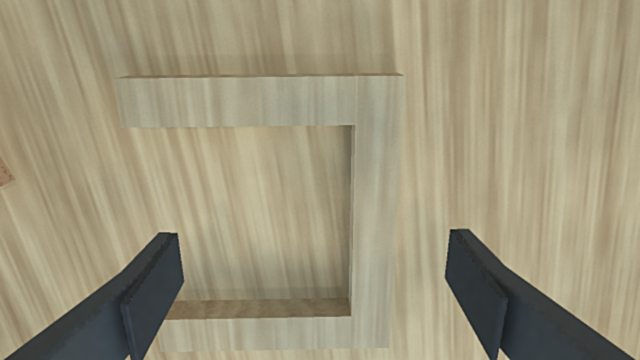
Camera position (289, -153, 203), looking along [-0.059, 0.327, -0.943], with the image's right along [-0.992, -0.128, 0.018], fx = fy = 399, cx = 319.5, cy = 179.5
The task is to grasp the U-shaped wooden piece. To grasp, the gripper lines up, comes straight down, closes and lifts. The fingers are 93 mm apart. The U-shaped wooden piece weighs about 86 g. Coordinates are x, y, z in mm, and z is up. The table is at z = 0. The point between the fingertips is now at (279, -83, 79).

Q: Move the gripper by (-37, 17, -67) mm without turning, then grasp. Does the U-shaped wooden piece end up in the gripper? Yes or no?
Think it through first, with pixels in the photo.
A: Open fingertips: (291, 226) and (466, 224)
Their height above the table: 12 mm
Way in: clear.
The fingers overlap it by 6 mm from their tips.
Width at the pads: 21 mm
Once gripped, the pads press on it head-on.
Weight: about 86 g
Center of mass: (300, 222), 39 mm horizontally from the middle of where it's gripped
The pads can hold that.
Answer: Yes
